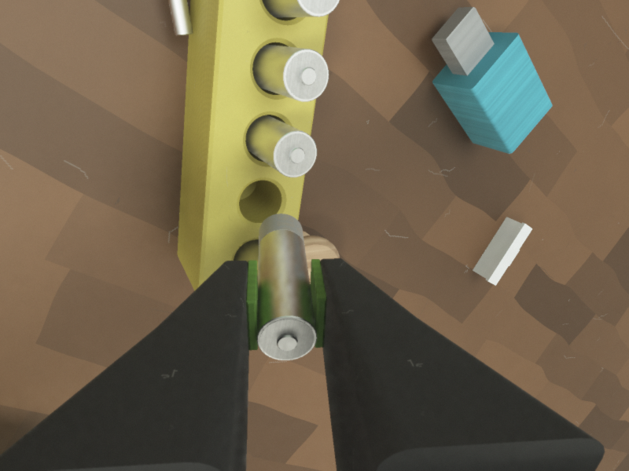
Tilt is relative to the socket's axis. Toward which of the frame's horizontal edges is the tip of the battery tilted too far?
Toward the top edge
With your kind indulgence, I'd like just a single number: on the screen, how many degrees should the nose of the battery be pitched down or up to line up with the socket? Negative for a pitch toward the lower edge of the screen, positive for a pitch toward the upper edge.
-7°
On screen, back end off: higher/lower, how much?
Lower, 7°
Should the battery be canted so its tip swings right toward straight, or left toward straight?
Left
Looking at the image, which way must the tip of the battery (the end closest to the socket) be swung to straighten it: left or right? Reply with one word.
left
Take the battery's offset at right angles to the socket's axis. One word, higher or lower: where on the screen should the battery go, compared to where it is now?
higher
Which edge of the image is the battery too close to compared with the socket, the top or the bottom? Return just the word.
bottom
